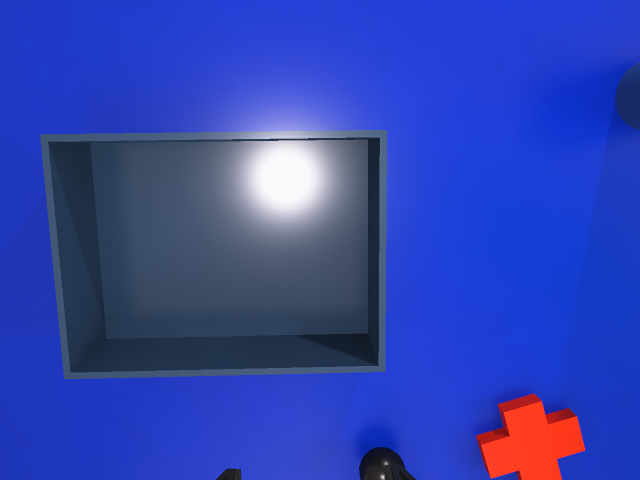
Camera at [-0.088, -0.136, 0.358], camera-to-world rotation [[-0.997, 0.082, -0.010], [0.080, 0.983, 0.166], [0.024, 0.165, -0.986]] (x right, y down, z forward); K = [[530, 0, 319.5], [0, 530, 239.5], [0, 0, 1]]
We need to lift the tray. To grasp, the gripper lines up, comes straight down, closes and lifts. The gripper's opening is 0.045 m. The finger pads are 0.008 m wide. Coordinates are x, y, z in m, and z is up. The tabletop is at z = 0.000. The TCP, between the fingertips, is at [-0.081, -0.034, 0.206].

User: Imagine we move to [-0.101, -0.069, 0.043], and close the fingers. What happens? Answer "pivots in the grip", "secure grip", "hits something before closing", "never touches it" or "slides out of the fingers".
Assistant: hits something before closing
